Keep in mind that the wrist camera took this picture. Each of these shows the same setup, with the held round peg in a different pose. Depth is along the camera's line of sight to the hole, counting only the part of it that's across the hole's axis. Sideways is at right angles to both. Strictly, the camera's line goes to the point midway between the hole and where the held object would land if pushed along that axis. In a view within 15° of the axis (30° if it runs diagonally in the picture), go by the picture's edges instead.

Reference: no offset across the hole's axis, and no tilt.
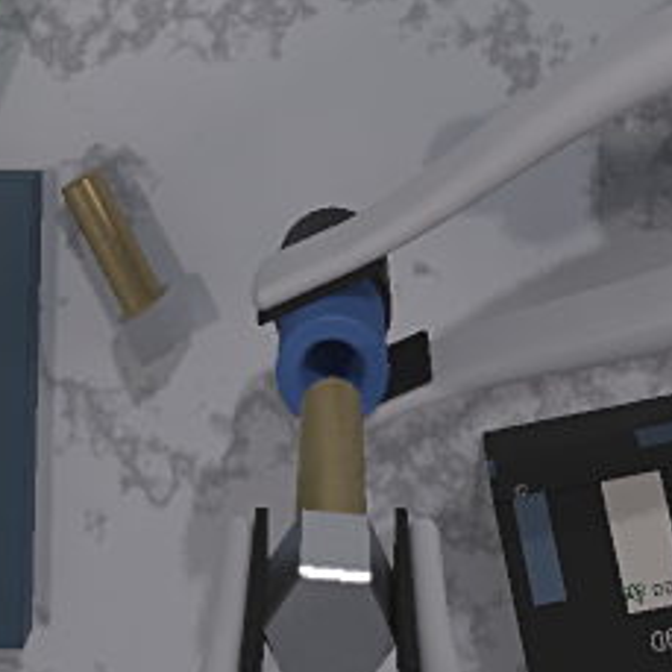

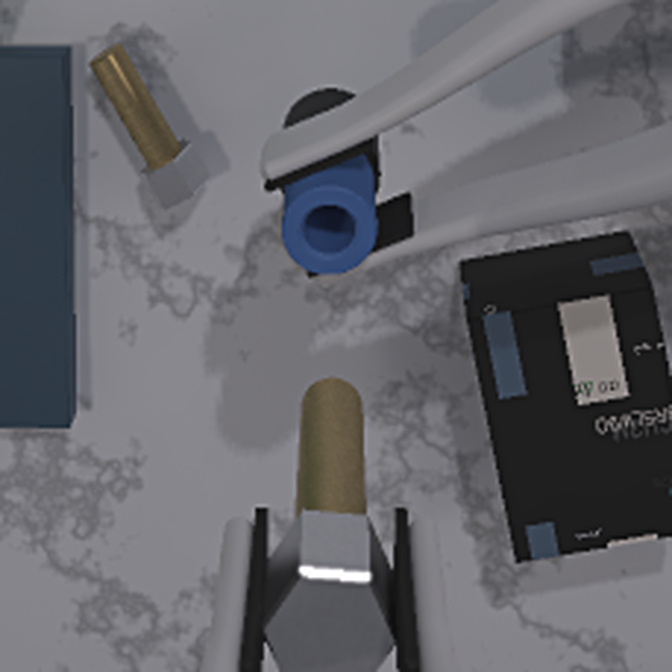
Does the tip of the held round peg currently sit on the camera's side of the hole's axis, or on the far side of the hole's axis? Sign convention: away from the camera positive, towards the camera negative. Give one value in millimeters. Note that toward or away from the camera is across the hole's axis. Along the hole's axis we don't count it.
1.6
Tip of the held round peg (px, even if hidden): x=331, y=407
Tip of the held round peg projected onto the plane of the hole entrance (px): x=332, y=239
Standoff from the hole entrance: 41.9 mm

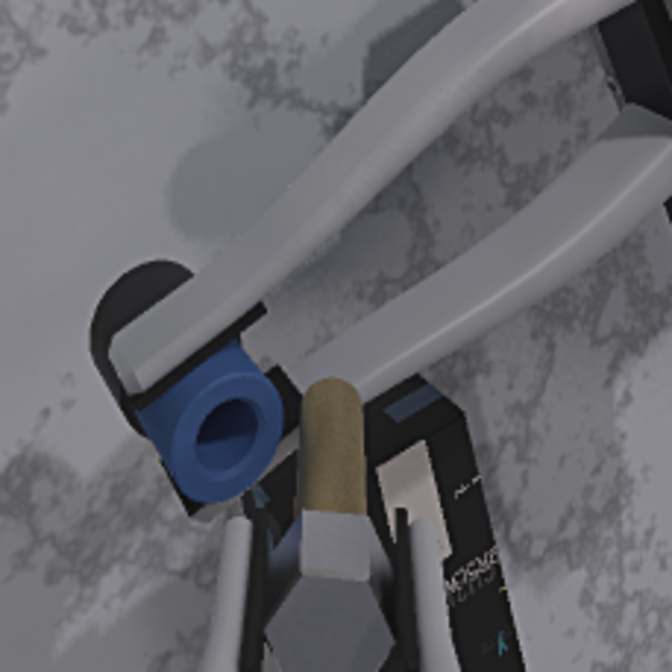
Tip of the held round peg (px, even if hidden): x=331, y=407
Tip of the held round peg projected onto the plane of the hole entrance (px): x=324, y=399
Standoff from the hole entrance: 2.3 mm

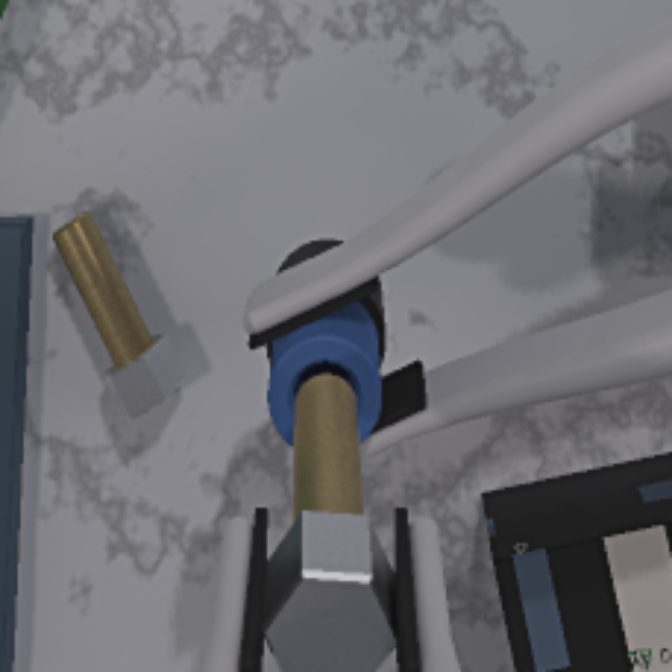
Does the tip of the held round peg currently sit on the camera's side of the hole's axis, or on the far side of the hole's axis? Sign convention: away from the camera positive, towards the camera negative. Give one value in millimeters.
-2.2
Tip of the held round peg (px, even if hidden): x=325, y=403
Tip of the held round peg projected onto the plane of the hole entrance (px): x=326, y=383
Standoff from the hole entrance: 6.0 mm

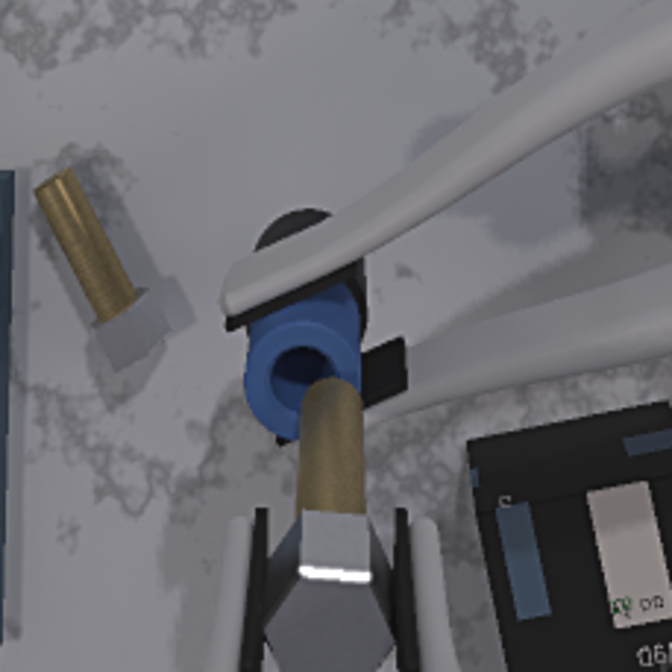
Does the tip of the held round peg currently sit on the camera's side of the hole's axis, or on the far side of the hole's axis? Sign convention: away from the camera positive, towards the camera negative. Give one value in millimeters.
2.9
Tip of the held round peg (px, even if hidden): x=331, y=407
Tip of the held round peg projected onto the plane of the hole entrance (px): x=331, y=402
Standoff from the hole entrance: 1.2 mm

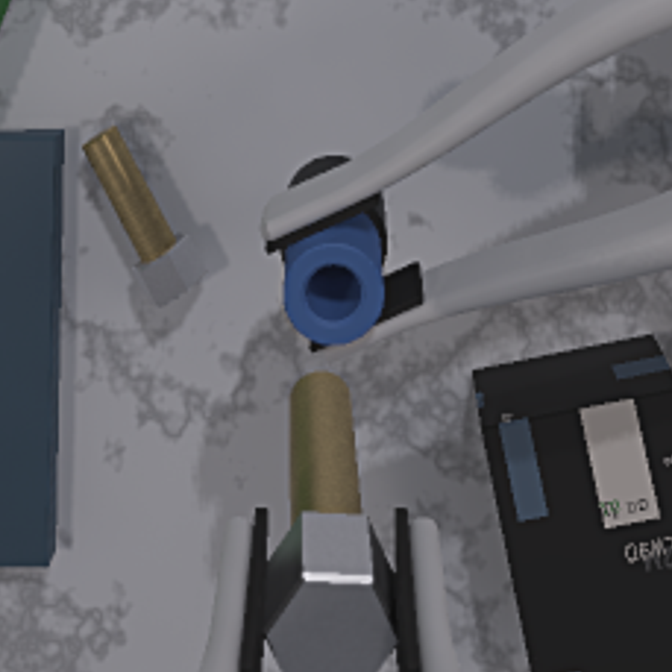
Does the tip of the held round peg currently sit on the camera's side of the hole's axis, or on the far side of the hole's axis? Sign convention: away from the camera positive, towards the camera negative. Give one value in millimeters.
0.7
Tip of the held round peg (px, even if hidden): x=319, y=399
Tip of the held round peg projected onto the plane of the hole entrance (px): x=322, y=299
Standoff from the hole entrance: 29.1 mm

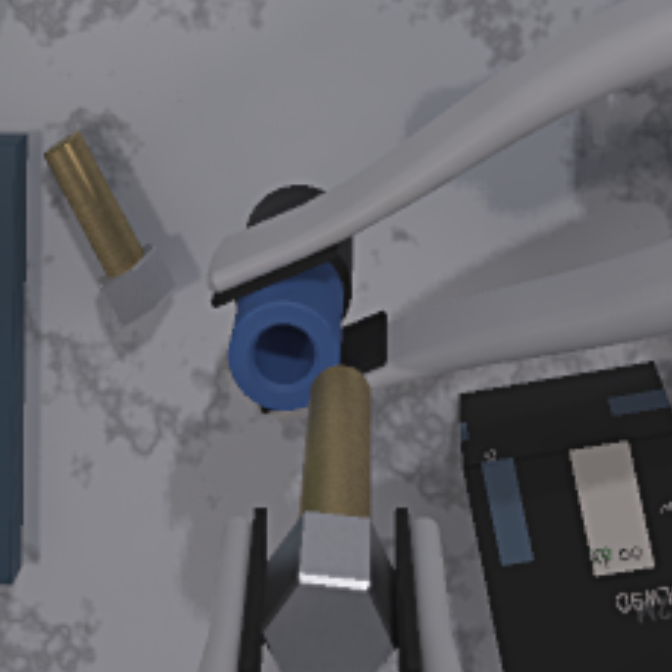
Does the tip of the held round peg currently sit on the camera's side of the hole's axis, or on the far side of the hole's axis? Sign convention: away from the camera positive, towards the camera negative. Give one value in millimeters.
-1.2
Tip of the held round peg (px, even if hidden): x=340, y=394
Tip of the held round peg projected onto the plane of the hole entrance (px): x=342, y=356
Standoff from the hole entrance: 8.9 mm

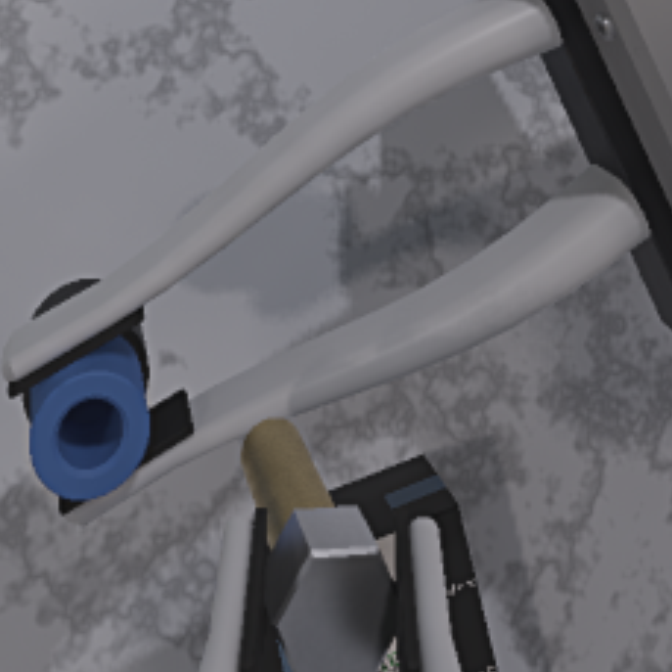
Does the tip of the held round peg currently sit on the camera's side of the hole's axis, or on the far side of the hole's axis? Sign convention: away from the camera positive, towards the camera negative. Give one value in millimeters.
7.3
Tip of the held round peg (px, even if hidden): x=271, y=451
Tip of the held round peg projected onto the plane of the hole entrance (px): x=258, y=417
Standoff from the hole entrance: 10.6 mm
